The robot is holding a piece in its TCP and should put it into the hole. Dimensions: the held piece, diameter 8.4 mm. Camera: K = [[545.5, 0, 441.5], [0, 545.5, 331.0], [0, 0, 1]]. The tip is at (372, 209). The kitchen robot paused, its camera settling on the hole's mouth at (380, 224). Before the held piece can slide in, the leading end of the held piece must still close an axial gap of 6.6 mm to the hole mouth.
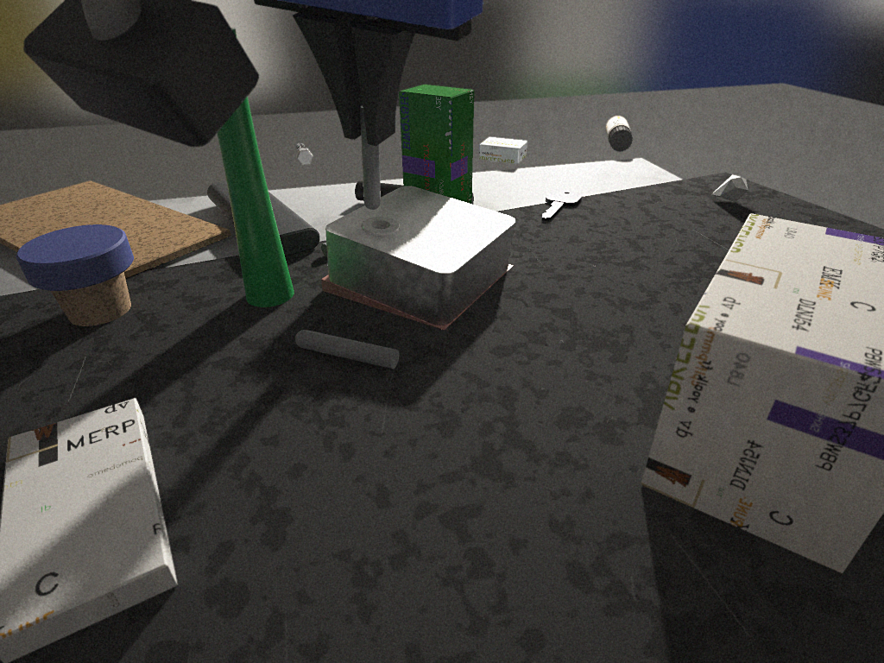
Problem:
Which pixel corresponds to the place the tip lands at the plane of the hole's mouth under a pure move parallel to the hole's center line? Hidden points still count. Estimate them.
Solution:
(372, 221)

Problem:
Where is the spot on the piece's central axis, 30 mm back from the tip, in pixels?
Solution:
(370, 149)

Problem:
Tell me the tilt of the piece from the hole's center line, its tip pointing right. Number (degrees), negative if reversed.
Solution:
2

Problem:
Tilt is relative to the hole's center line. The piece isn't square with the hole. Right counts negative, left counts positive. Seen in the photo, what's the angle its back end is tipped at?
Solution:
2°

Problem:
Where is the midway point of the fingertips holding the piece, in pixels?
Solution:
(370, 136)

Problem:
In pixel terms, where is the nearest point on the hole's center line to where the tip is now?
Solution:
(380, 212)

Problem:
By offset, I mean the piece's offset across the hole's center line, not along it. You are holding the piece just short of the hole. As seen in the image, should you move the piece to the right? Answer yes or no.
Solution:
Yes

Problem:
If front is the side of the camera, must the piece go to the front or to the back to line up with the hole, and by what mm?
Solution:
To the front, 3.7 mm.

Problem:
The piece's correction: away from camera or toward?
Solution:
Toward the camera.
